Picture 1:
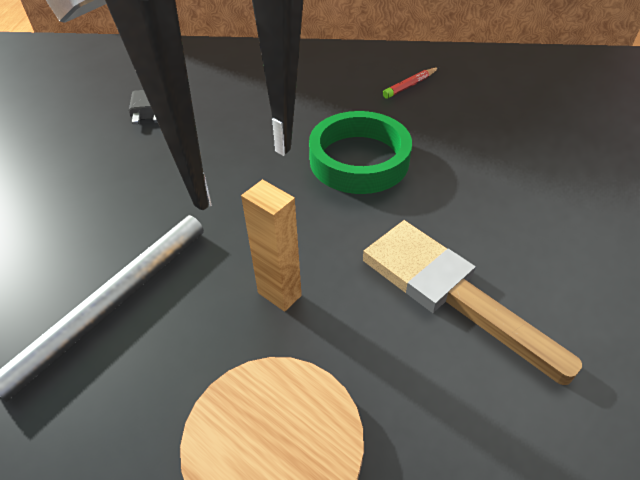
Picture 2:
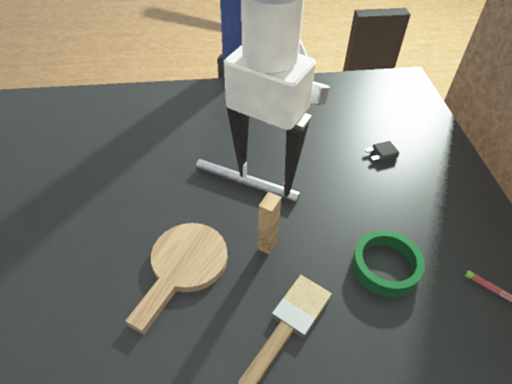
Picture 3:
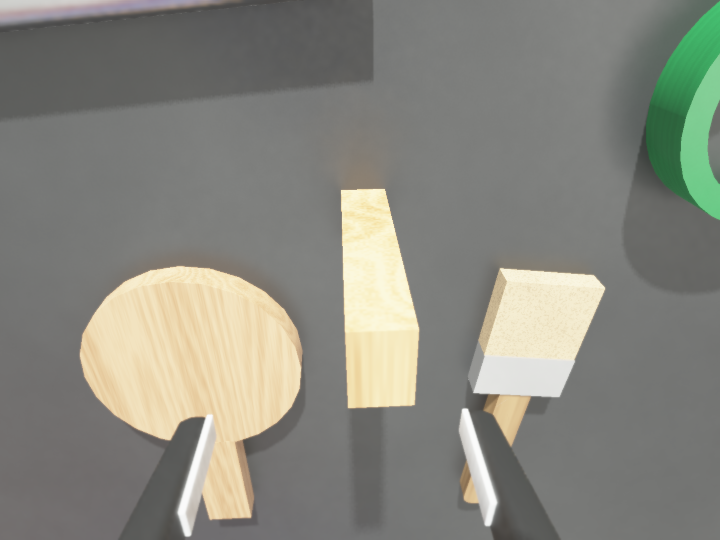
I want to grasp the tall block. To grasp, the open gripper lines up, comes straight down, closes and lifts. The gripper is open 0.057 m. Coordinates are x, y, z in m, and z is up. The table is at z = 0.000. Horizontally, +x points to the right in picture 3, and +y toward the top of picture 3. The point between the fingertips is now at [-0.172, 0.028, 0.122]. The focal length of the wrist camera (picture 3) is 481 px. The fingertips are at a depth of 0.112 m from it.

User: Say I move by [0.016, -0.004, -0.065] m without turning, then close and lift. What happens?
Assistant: It's held firmly, and lifts cleanly.

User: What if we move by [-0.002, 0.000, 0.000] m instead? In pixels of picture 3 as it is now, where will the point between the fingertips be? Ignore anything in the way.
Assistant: [332, 422]
